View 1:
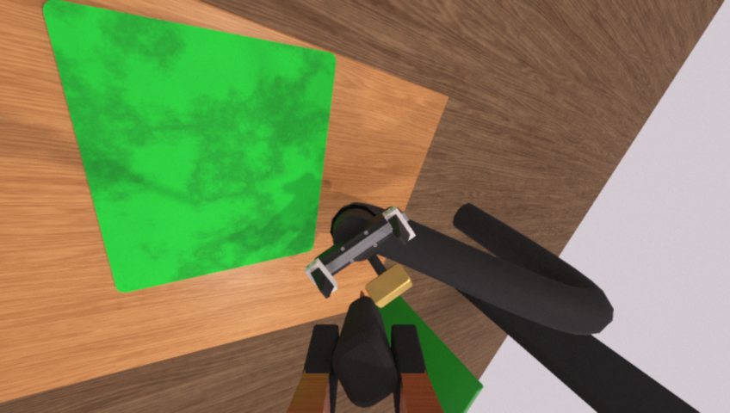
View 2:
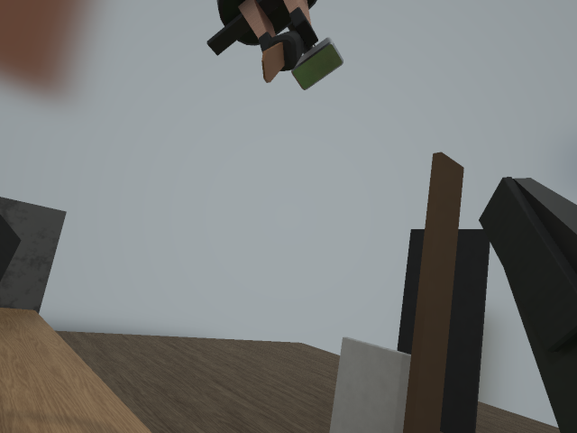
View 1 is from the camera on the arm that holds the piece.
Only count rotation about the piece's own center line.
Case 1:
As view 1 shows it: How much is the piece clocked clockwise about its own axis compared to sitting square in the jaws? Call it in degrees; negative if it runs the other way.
-30

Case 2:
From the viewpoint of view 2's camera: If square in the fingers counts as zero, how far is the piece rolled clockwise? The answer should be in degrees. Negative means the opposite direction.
+30

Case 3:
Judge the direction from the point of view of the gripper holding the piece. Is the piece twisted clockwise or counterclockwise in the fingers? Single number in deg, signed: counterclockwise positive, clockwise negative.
+30

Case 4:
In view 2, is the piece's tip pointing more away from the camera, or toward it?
toward
